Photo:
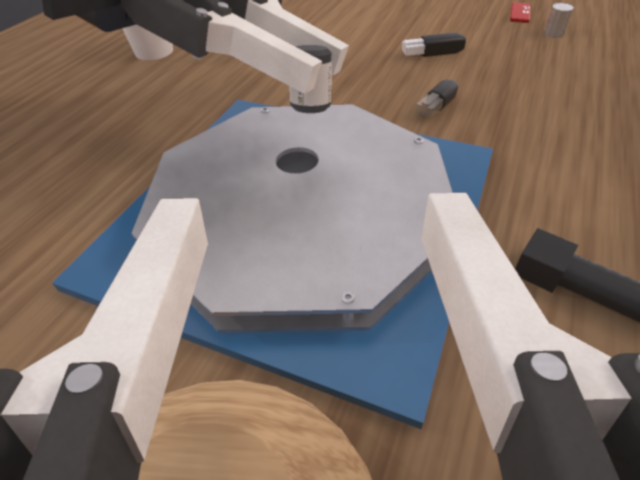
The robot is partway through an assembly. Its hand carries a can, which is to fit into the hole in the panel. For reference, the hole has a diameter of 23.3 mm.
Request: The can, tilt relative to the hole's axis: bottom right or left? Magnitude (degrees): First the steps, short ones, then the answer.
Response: Bottom at [310, 108]
20 mm back along its center line: [310, 67]
If it were straight, that would be at [308, 70]
The difference has a component of 2.4 px right
At about 2.09 px/mm, that's 2.4 / 2.09 = 1.1 mm
Its top leans asin(1.1 / 20) = 3° that way, so its bottom points left
Answer: left, 3 degrees

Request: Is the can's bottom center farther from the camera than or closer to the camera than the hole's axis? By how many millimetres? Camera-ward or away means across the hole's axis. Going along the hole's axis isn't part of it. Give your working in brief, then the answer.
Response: Bottom at [310, 108], hole at [297, 160]
Gap along the axis ≈ 25.4 mm
Pushed straight in, it lands at [312, 150]
Its miss has a component of 8.5 px farther from the camera
Scale that way ≈ 1.11 px/mm
Offset = 8.5 / 1.11 = 7.7 mm
Answer: farther, 7.7 mm

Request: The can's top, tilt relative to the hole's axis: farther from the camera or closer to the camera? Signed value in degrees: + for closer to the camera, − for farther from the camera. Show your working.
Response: Bottom at [310, 108]
20 mm back along its center line: [310, 67]
If it were straight, that would be at [308, 70]
The difference has a component of 5.0 px farther from the camera
At about 0.98 px/mm, that's 5.0 / 0.98 = 5.1 mm
Its top leans asin(5.1 / 20) = 15° that way, so its bottom points closer to the camera
Answer: -15

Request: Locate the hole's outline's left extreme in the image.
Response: [275, 161]

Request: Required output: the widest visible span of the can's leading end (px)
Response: 32 px

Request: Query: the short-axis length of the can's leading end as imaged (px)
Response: 9 px

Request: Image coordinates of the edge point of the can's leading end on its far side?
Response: [309, 104]

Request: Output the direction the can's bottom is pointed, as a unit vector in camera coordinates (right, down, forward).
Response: [-0.01, 0.85, 0.53]

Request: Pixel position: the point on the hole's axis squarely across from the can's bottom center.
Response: [293, 118]

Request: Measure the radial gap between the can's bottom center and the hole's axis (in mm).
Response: 11.7 mm
